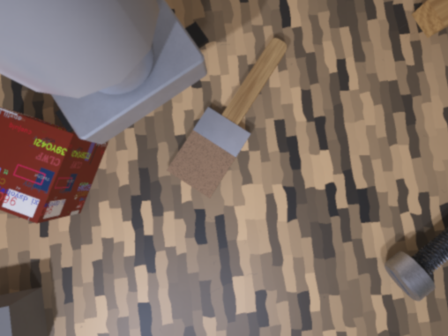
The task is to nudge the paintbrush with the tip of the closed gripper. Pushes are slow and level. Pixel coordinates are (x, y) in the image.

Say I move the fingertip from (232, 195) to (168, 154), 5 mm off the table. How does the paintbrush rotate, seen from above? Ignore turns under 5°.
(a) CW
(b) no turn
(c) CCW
a

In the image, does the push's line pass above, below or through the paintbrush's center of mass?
Below it

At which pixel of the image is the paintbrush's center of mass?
(226, 125)

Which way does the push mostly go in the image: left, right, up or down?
left
